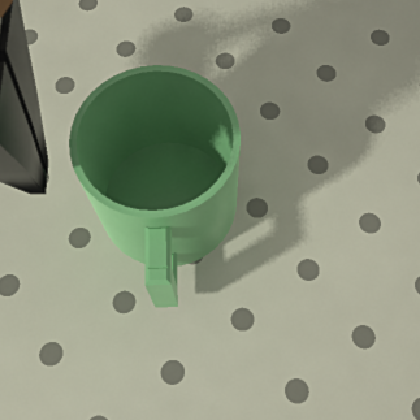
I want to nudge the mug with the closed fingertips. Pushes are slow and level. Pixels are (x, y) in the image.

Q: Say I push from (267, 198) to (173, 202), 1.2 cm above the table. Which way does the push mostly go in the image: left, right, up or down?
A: left

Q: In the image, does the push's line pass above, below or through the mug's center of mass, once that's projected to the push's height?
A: Through it

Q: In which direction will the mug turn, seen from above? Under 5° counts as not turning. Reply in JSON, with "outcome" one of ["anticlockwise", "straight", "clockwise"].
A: {"outcome": "straight"}
